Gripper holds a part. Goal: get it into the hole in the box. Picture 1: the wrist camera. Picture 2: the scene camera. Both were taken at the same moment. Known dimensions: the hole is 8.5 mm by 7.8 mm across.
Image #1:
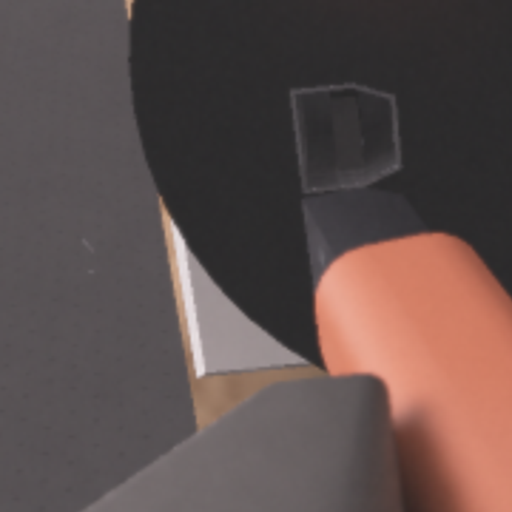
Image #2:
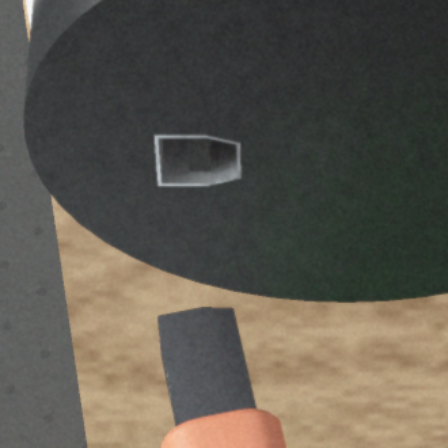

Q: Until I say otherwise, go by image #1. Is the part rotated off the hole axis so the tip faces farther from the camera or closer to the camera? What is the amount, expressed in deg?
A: farther, 1°

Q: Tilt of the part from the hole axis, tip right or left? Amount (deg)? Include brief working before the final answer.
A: Tip at [357, 238]
30 mm back along its center line: [483, 443]
If it were straight, that would be at [372, 464]
The difference has a component of 112.6 px right
At about 17.98 px/mm, that's 112.6 / 17.98 = 6.3 mm
Its back end leans asin(6.3 / 30) = 12° that way, so its tip points left
So: left, 12°

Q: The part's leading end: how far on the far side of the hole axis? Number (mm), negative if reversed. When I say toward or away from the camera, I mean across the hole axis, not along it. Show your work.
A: Image #1: tip at [357, 238], hole at [347, 137]
Image #2: tip at [196, 328], hole at [198, 160]
Let g be the gap along the axis, d the offset away from image #1's camera, and s the offset to the right in image #1
s ≈ 0.3 mm
In image #1 it looks 7.3 mm out along the axis: 0.36 g + 0.93 d = 7.3
In image #2 it looks 16.0 mm out along the axis: 0.84 g + 0.55 d = 16.0
Solving: g = 18.6 mm, d = 0.6 mm
So: 0.6
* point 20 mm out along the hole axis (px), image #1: [353, 238]
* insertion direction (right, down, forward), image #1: [-0.06, -0.43, 0.90]
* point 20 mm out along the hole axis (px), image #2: [193, 336]
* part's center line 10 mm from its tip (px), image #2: [216, 419]
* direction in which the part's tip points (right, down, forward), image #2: [-0.24, -0.79, 0.57]
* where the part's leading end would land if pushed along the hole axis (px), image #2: [200, 163]
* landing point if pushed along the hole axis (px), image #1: [351, 143]

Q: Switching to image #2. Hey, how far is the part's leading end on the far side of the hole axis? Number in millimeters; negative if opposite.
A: 0.5
